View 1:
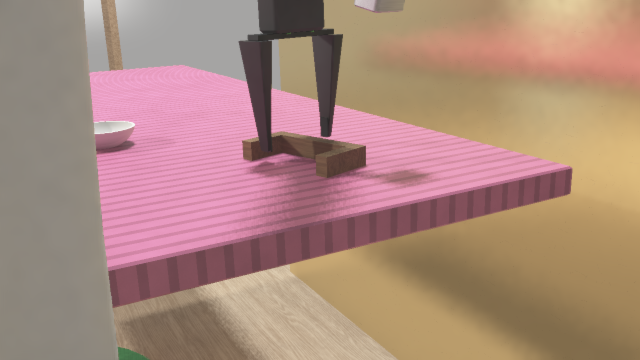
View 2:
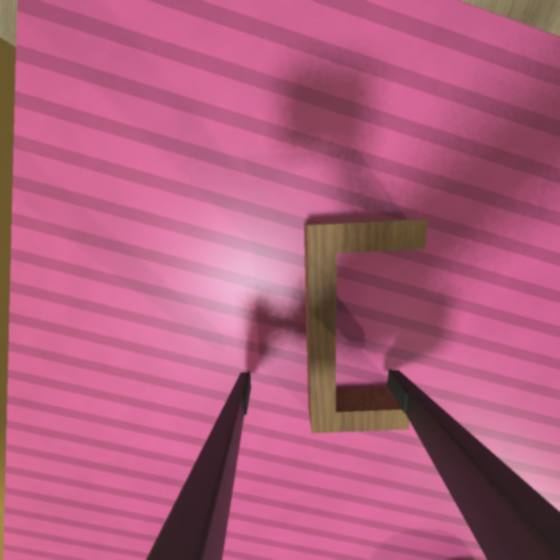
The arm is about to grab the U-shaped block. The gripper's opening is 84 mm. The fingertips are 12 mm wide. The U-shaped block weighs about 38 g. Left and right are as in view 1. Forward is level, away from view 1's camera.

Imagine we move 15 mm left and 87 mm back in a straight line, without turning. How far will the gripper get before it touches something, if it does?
About 43 mm
